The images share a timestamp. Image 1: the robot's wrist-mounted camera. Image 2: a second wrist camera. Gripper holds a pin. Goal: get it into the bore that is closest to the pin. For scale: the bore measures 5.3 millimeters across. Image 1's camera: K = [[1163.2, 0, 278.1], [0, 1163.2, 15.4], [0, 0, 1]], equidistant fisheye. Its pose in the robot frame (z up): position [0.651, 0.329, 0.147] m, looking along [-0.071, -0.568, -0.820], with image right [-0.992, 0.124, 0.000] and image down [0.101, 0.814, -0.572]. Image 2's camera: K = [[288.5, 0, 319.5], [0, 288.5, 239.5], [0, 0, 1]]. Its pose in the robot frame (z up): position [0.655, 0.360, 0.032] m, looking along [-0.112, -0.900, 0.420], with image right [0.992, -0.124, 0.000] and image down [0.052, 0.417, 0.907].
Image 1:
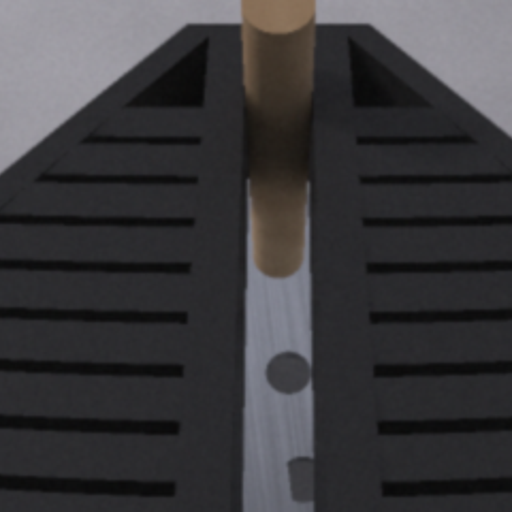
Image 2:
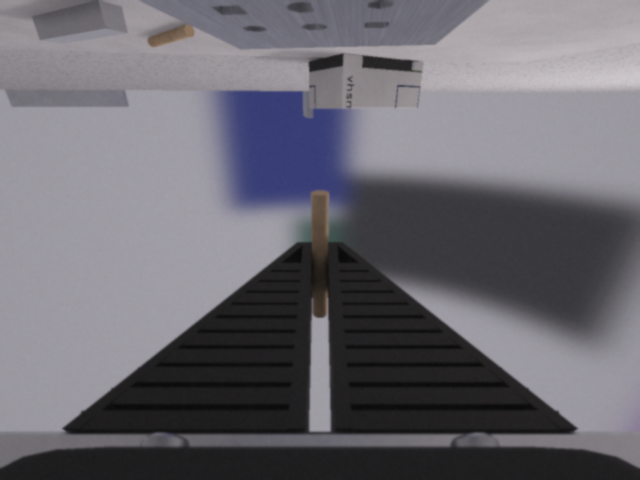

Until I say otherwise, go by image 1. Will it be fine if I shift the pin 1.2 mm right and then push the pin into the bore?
Yes. It's already straight, so go ahead.
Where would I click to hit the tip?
(278,255)
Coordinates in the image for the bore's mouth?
(288,372)
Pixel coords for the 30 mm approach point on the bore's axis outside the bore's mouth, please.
(291,275)
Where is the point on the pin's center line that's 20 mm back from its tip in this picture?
(278,147)
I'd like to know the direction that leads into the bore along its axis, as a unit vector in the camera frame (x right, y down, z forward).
[0.00, 0.57, 0.82]
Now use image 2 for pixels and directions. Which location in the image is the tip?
(319,192)
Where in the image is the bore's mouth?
(314,27)
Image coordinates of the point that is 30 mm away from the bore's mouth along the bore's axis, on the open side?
(315,174)
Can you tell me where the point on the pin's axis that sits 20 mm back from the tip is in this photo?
(319,261)
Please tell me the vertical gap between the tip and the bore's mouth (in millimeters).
34.6
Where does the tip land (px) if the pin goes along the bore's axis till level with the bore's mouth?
(319,27)
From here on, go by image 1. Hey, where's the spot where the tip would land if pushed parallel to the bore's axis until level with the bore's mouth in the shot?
(278,371)
